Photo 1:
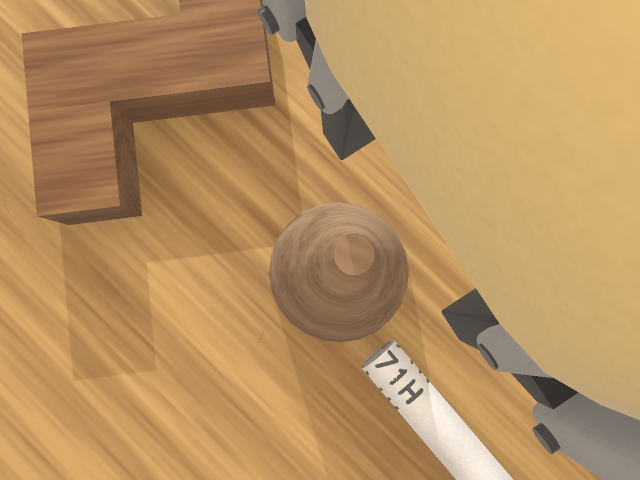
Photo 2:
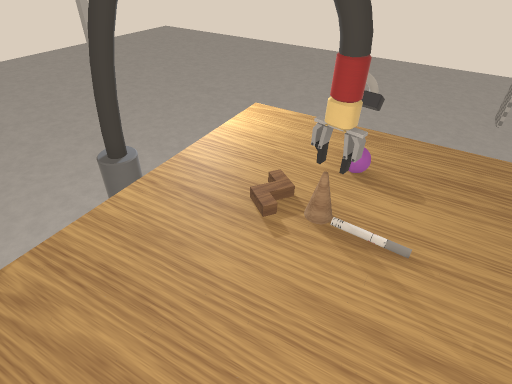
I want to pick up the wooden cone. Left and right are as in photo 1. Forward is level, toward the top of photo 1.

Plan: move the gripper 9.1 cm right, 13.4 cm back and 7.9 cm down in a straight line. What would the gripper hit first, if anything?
Nothing
